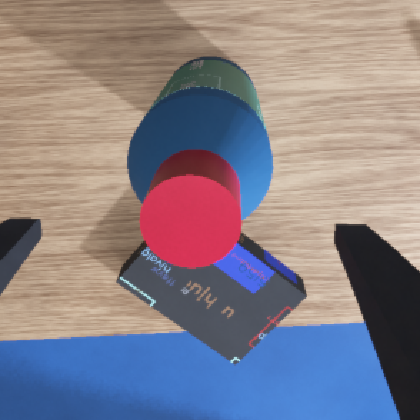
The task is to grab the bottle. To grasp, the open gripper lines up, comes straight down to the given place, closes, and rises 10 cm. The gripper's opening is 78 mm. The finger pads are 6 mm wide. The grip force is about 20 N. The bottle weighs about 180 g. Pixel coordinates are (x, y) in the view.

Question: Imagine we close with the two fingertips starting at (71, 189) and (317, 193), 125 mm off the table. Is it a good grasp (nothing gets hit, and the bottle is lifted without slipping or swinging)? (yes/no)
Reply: yes
